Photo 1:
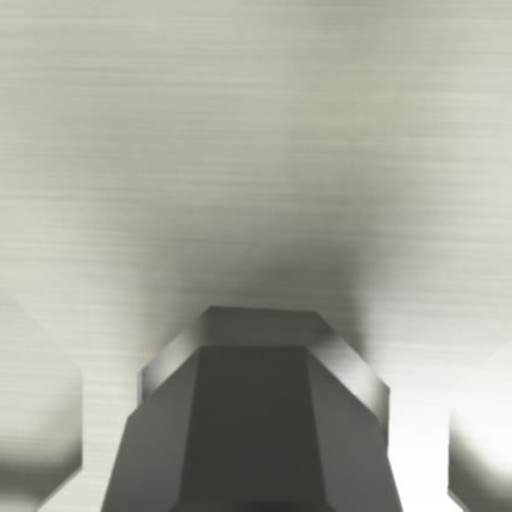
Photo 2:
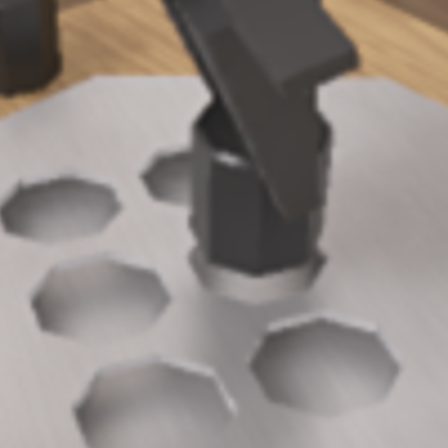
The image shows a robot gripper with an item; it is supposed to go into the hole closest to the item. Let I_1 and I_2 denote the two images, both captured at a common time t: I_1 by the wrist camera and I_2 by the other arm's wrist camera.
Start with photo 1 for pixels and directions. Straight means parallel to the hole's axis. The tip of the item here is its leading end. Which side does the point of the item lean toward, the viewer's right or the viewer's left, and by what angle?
The viewer's left, 6°
